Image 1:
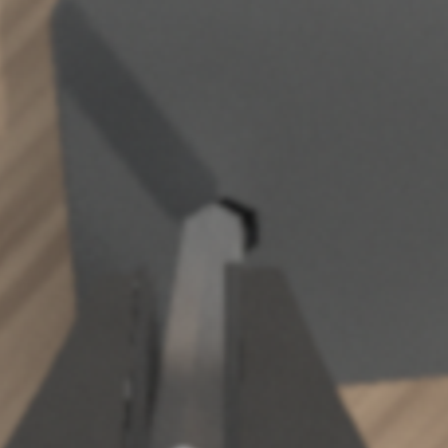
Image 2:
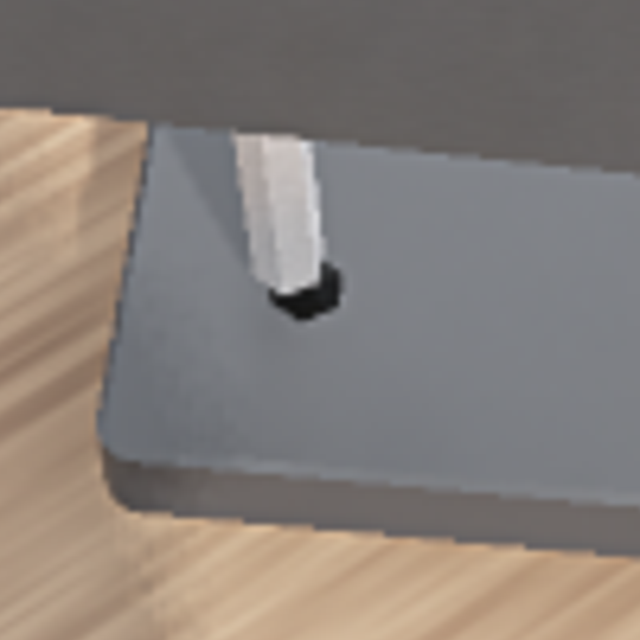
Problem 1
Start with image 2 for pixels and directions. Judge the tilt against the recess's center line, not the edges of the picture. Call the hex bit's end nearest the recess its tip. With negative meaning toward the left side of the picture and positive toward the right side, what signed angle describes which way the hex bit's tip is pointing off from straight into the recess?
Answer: +2°

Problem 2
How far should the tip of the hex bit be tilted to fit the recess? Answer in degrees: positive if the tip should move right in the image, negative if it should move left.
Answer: -2°

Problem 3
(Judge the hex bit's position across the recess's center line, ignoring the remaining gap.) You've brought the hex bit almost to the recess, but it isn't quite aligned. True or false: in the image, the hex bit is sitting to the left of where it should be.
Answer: True
